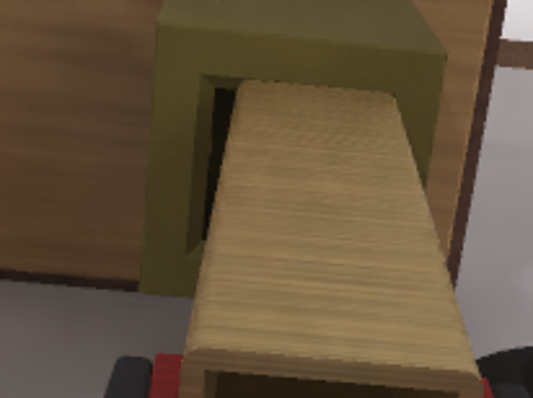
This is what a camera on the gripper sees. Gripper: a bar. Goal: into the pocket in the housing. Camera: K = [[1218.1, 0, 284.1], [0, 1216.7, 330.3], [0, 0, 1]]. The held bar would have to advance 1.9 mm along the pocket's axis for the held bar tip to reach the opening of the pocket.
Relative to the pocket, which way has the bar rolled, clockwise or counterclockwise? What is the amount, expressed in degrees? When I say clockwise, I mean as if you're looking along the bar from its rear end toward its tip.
1° counterclockwise

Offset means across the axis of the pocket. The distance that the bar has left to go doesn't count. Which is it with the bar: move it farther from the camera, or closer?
Move it farther from the camera, 2.2 mm.

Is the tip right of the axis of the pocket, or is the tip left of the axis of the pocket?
Right

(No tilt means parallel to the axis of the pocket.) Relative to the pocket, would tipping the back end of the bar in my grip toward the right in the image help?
Yes

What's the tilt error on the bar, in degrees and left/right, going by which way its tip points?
2° right

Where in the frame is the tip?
[310, 163]

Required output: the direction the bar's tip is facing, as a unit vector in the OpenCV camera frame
[0.01, -0.41, 0.91]

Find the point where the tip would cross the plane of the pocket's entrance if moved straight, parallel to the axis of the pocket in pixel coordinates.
[309, 159]

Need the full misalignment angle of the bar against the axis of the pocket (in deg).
2
